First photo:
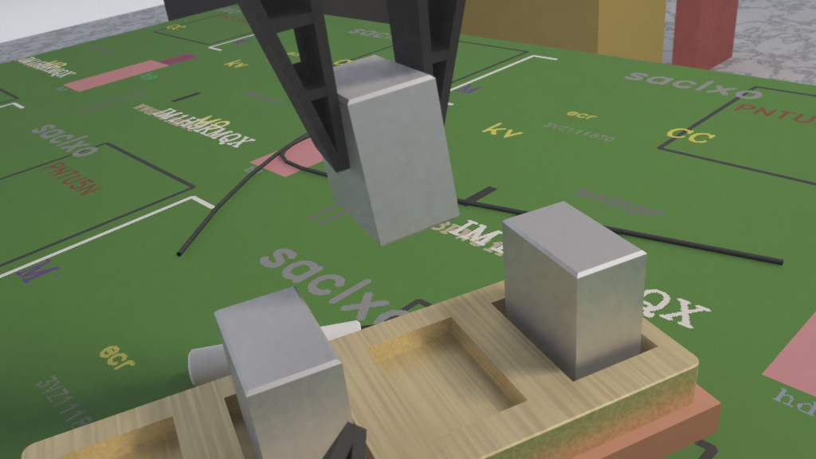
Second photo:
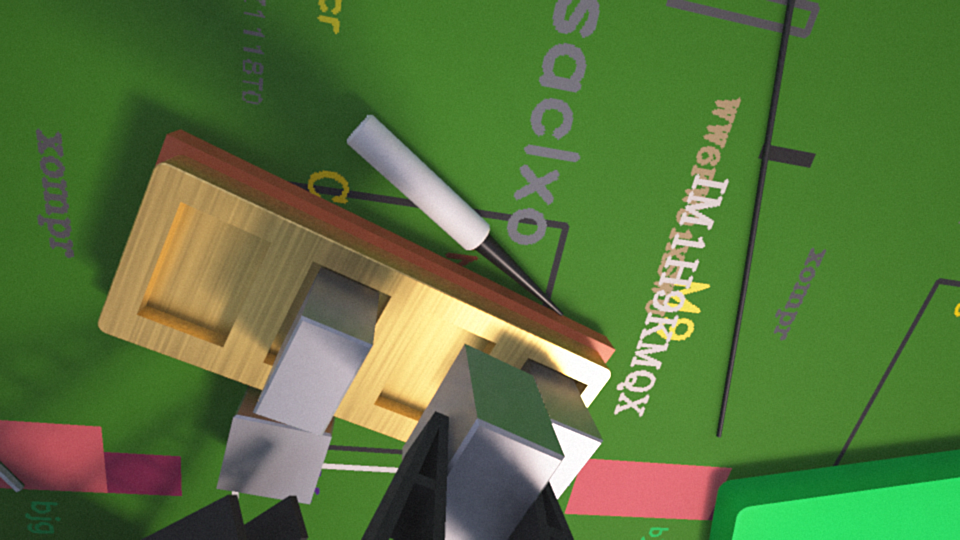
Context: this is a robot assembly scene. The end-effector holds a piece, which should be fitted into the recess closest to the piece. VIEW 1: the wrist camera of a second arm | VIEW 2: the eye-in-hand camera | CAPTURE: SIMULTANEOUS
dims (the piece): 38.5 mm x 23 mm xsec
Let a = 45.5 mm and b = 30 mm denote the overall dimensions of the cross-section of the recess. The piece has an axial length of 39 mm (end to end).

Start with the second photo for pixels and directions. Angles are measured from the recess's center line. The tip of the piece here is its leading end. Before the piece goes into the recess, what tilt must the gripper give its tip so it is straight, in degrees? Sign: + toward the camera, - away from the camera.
+5.6°

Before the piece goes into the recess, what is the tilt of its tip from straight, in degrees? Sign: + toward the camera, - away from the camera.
-5.6°

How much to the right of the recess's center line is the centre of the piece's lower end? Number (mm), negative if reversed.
9.5

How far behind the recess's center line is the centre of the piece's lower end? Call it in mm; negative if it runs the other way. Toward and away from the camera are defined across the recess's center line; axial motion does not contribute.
-16.9

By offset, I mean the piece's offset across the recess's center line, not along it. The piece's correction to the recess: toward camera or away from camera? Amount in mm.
Away from camera, 16.9 mm.

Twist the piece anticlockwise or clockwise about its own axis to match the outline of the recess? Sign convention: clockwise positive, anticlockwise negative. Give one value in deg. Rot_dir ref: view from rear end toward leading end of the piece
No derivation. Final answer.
0.0

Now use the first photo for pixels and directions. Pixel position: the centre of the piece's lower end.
[393, 209]

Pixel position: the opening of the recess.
[441, 372]

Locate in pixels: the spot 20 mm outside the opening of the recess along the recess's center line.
[436, 316]

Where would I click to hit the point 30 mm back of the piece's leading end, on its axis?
[370, 108]

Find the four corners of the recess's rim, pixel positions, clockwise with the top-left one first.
[365, 347], [451, 317], [528, 400], [429, 441]

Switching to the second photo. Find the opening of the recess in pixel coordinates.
[434, 374]

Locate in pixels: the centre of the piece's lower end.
[466, 410]

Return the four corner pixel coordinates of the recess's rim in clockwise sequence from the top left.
[427, 312], [496, 343], [440, 429], [373, 404]

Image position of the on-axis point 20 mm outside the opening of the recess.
[436, 406]

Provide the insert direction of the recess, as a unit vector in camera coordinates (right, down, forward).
[-0.11, -0.39, 0.91]

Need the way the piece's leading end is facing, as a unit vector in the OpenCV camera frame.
[-0.09, -0.30, 0.95]

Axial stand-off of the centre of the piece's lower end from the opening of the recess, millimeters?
45.7 mm

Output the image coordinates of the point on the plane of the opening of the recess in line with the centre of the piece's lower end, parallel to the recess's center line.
[454, 333]

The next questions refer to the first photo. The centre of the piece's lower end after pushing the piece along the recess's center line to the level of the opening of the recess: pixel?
[409, 339]

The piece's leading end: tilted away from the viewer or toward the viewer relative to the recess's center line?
Toward

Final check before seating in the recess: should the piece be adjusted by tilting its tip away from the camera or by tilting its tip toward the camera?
It should be adjusted by tilting its tip 2.4° away from the camera.

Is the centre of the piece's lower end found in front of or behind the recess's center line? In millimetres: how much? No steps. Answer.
Behind, 17.3 mm

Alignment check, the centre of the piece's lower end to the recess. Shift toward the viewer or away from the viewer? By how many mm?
Toward, 17.3 mm
